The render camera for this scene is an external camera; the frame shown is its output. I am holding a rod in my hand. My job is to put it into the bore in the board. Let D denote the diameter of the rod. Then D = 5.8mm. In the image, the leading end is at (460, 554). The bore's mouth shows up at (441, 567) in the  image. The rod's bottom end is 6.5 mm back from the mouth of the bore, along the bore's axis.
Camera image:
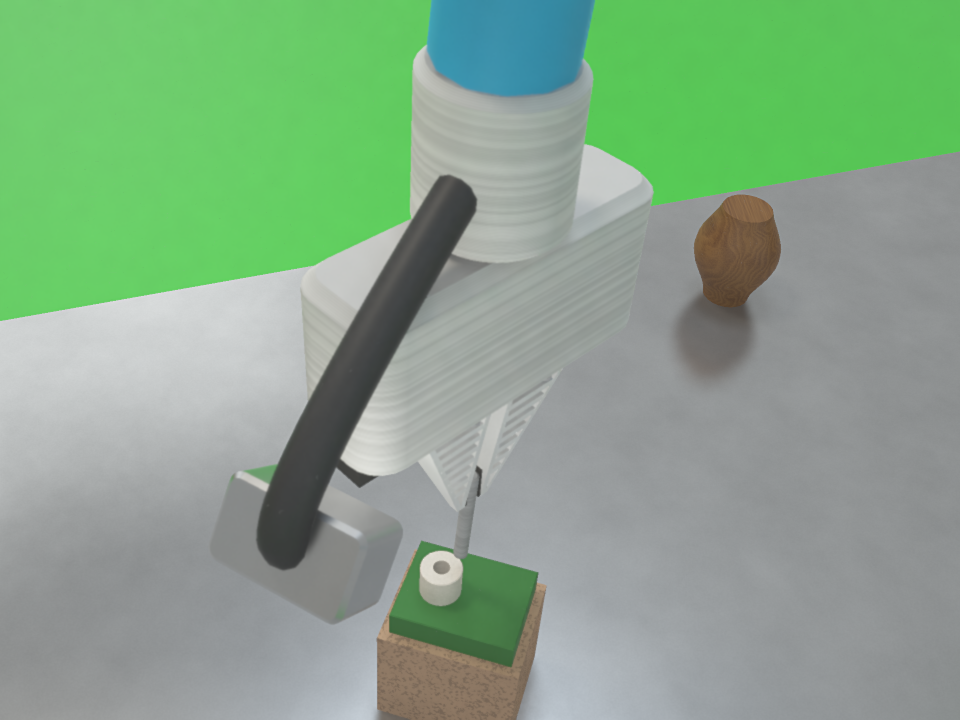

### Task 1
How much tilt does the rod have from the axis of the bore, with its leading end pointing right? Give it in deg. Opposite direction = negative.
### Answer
-2
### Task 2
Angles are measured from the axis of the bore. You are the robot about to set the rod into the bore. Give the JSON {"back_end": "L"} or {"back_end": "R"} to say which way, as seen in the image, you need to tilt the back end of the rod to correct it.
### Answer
{"back_end": "L"}
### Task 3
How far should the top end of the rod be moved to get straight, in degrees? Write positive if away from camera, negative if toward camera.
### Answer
+2°
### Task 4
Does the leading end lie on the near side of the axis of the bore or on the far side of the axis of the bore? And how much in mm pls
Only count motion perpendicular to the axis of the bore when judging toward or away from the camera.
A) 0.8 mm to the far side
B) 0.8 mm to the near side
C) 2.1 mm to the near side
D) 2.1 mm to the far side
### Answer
D
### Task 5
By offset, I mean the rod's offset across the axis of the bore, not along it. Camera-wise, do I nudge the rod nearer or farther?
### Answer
nearer
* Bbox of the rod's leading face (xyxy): [455, 550, 465, 558]
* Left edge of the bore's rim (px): (432, 566)
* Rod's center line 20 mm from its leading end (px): (464, 523)
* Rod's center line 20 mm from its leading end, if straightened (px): (462, 522)
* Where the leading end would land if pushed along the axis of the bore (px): (459, 564)
